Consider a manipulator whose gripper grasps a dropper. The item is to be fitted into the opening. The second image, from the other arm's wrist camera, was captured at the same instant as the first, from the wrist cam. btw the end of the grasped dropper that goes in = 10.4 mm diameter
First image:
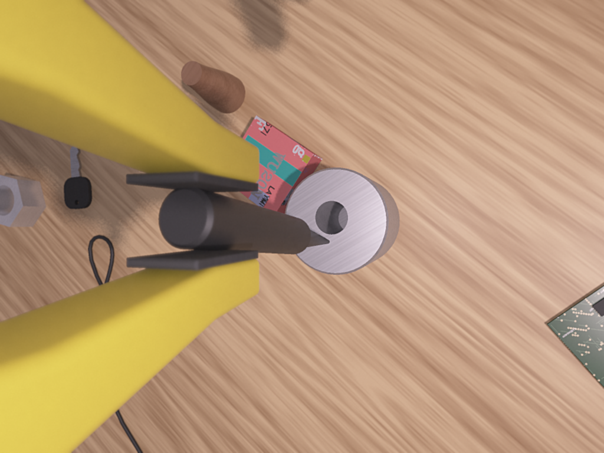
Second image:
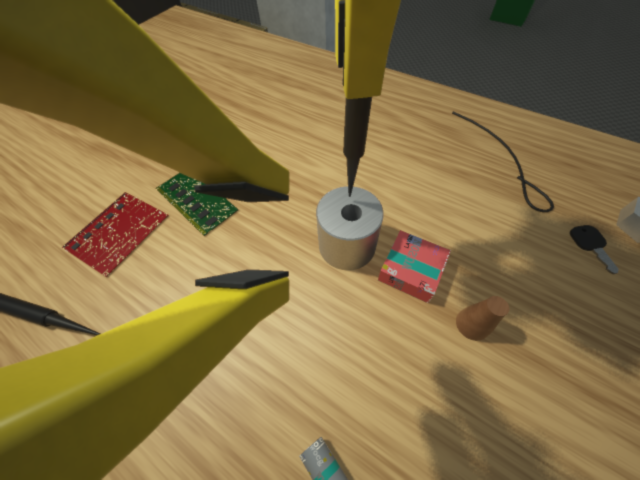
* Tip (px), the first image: (327, 241)
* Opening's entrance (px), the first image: (331, 217)
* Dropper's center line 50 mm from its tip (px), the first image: (293, 235)
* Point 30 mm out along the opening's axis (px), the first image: (314, 217)
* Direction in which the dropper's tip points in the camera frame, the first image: [0.32, 0.08, 0.95]
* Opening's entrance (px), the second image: (351, 212)
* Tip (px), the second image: (349, 195)
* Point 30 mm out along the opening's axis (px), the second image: (353, 187)
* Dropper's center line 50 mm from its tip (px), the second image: (353, 152)
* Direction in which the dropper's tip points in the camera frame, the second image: [0.03, 0.44, 0.90]
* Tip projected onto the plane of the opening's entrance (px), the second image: (349, 201)
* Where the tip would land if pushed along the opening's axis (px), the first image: (331, 241)

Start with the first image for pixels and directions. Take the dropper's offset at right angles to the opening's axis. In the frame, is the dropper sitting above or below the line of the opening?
Below

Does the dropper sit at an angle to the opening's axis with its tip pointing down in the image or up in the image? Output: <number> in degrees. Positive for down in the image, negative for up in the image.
5.2

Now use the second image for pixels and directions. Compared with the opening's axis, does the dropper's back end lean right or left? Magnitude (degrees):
Right, 0.9°

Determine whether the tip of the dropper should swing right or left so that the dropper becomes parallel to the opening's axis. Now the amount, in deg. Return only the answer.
Right, 0.9°

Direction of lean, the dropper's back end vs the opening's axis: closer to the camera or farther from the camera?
Closer
